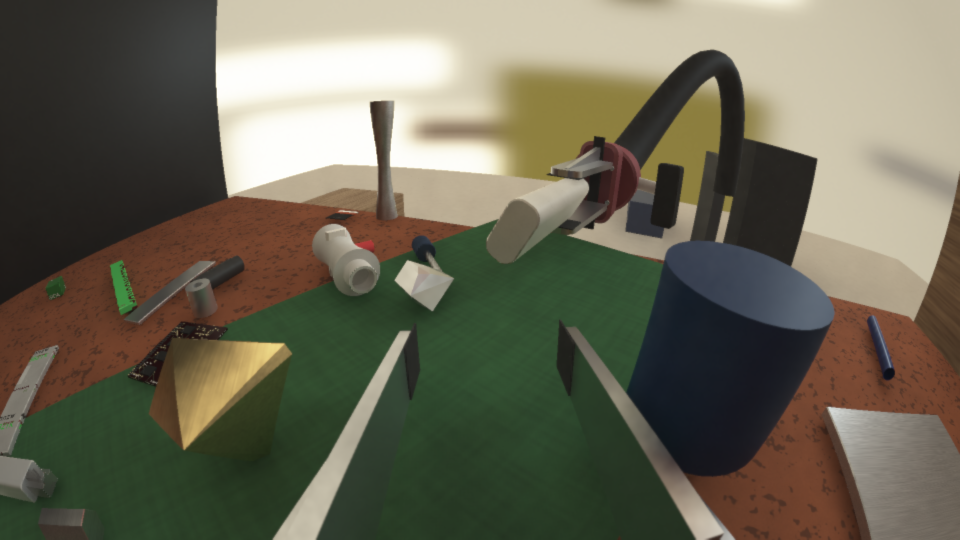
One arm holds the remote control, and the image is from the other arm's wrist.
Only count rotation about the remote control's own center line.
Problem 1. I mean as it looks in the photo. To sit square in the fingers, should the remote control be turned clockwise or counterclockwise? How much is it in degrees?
counterclockwise, 27 degrees
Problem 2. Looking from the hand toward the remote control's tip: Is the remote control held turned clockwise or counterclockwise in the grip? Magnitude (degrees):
counterclockwise, 27 degrees
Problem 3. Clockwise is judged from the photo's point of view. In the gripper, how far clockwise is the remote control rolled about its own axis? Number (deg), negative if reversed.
+27
